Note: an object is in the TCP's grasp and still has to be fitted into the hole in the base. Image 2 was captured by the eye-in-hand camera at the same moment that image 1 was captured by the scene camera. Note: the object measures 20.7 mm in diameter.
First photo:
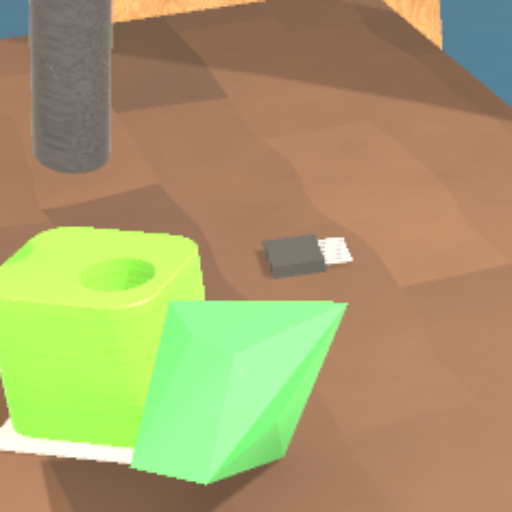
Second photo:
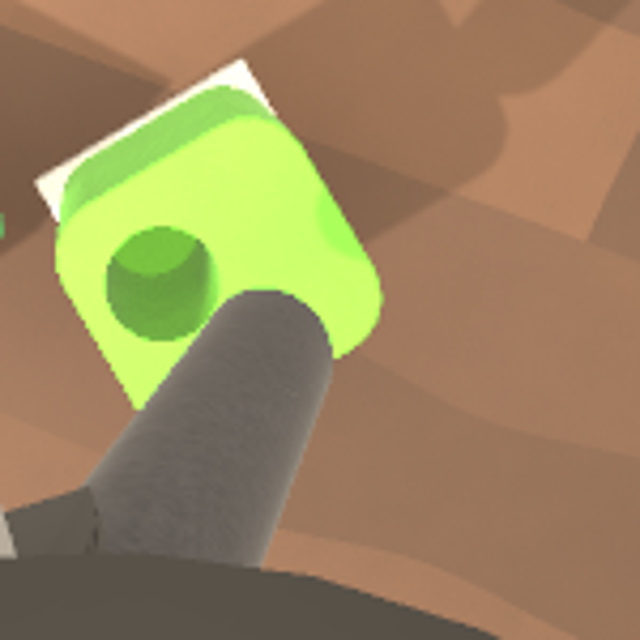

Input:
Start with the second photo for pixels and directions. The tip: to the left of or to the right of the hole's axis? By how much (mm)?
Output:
Right, 14 mm
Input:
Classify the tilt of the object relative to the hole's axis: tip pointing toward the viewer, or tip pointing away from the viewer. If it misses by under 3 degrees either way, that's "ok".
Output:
Away
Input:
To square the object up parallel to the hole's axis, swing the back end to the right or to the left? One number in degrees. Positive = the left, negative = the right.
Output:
-17
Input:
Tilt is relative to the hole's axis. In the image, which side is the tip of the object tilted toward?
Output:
Right
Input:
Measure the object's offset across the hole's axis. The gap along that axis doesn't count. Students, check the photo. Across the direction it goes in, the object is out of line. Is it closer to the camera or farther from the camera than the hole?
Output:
Farther
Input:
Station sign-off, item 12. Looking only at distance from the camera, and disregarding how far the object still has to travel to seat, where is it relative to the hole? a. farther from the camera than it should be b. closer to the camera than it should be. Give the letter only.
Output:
a
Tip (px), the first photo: (71,150)
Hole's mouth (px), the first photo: (117,274)
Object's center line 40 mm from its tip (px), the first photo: (70,27)
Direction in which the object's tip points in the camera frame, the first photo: [-0.22, 0.67, 0.70]
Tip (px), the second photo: (267,353)
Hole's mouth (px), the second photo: (162,284)
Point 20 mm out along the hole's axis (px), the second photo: (169,318)
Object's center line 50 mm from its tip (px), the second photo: (197,480)
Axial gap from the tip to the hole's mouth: 33 mm
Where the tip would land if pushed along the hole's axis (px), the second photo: (241,291)
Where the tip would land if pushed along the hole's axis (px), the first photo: (91,257)
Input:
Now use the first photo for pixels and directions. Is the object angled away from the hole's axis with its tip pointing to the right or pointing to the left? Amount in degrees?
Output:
Left, 8 degrees
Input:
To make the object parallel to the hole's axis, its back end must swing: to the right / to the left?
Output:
Left
